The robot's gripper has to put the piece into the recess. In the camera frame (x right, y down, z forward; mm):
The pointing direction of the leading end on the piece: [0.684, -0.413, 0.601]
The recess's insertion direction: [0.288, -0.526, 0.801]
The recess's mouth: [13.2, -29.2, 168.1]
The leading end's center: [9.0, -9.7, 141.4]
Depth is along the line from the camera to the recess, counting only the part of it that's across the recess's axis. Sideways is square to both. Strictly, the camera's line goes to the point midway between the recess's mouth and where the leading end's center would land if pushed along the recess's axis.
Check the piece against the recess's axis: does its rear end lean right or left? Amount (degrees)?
Left, 24°

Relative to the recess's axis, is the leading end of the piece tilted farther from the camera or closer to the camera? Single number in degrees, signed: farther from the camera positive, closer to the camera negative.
-12

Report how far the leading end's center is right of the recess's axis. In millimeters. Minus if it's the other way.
5.7
